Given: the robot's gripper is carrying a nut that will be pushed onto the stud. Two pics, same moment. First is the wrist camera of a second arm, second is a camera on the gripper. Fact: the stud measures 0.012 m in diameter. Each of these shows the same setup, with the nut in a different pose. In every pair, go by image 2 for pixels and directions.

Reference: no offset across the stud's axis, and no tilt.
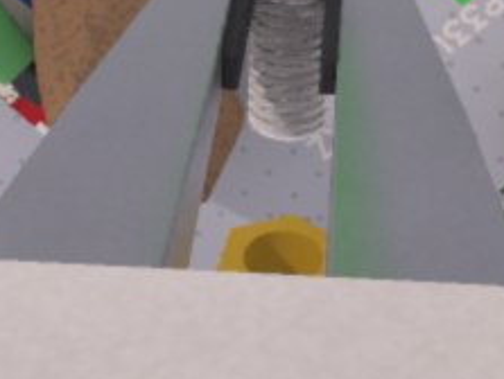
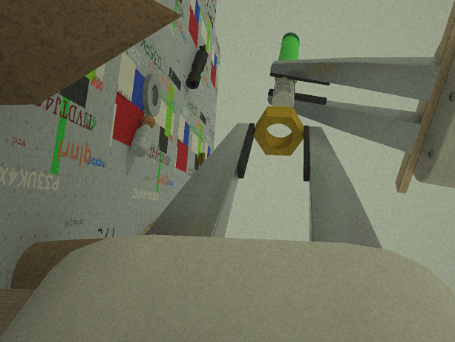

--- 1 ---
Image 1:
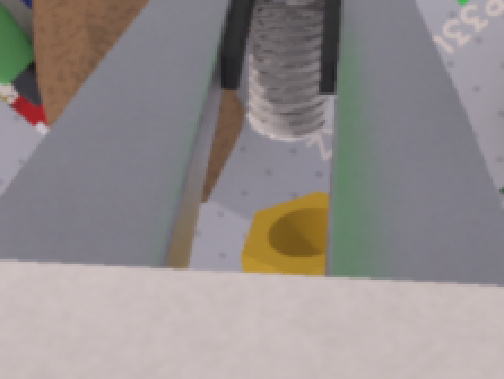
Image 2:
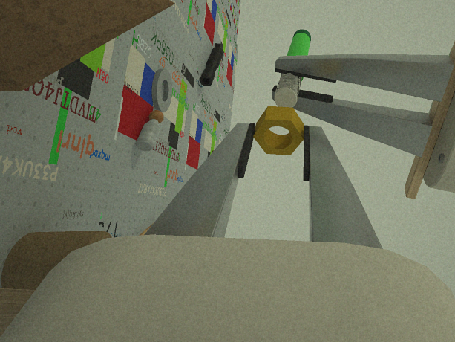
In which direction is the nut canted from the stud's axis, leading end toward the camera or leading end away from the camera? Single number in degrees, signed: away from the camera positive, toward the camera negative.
-9

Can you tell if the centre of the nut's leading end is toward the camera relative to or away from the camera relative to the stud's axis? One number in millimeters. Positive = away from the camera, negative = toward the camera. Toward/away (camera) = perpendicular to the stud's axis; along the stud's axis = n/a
3.7

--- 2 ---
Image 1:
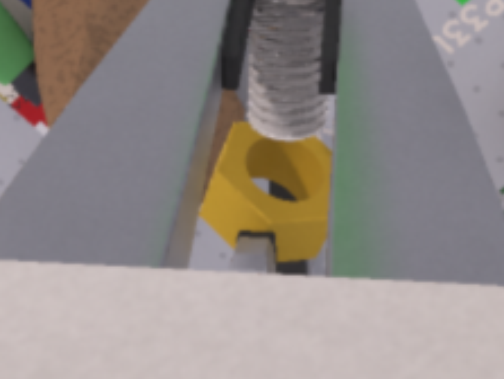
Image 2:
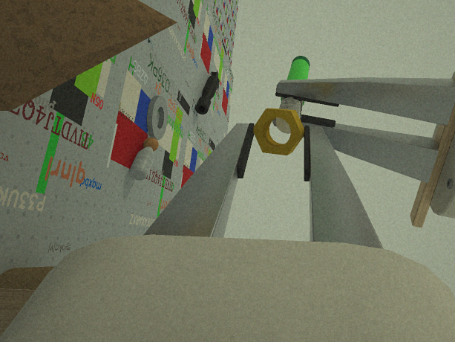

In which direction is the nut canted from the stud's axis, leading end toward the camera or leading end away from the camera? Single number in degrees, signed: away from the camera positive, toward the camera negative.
16

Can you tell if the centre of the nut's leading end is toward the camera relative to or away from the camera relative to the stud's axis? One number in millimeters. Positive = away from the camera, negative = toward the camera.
-0.1

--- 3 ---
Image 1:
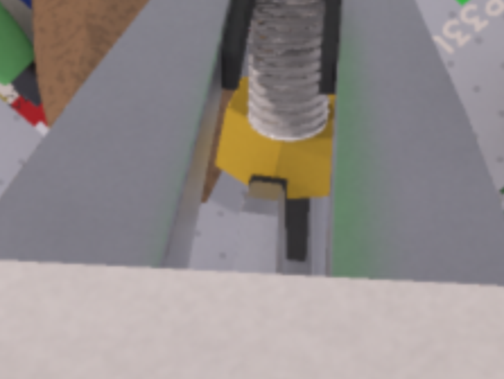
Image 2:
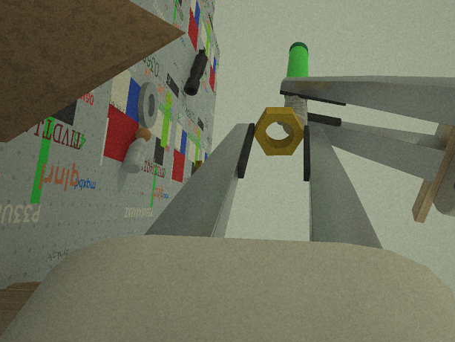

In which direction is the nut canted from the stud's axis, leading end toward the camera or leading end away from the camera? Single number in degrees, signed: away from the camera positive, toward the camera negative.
9
